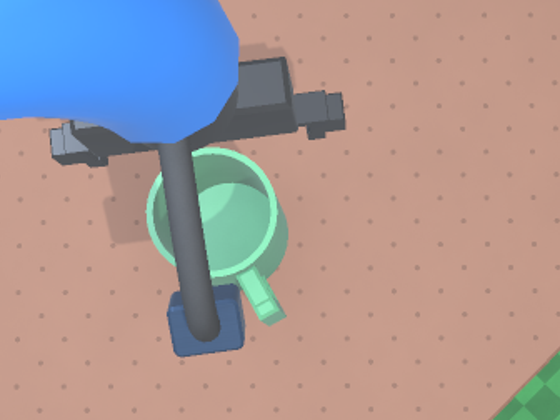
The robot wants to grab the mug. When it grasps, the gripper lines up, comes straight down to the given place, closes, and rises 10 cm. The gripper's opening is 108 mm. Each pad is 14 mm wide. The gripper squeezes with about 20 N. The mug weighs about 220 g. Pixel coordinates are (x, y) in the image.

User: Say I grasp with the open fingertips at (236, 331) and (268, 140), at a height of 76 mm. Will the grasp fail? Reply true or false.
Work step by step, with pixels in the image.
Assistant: Way in: clear.
The fingers overlap it by 26 mm from their tips.
Width at the pads: 63 mm
Once gripped, the pads press on it about 20° from head-on.
Weight: about 220 g
Center of mass: (228, 235), 18 mm horizontally from the middle of where it's gripped
The pads can hold that.
Answer: false
